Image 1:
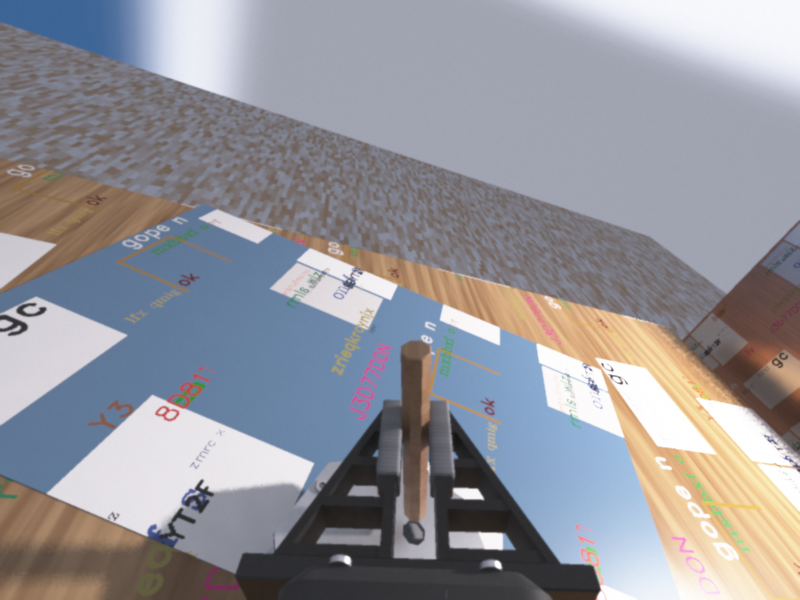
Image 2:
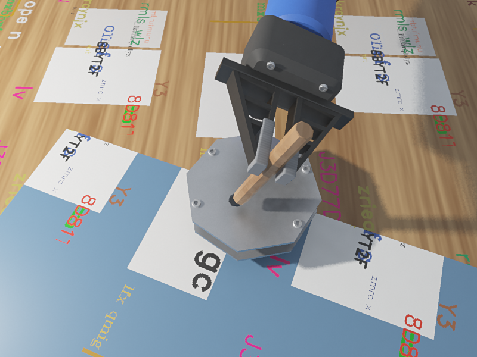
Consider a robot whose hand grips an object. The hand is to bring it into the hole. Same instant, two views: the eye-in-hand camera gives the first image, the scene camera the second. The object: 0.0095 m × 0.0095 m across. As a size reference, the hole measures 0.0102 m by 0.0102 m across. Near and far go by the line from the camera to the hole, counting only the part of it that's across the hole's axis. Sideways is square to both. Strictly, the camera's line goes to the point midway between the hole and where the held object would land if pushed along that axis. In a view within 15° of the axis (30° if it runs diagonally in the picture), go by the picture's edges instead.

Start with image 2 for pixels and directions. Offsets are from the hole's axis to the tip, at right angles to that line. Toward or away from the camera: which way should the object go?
Away from the camera
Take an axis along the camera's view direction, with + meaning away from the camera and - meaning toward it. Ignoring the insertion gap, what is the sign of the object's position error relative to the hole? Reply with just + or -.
-
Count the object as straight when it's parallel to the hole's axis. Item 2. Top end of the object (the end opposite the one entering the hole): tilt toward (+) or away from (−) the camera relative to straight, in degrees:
5°
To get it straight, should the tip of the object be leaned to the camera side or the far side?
Lean it 5° to the camera side.
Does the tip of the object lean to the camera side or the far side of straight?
It leans to the far side, by 5°.
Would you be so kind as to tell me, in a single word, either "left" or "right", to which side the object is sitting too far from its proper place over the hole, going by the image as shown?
right
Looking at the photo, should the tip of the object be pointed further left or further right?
It should be pointed further right.
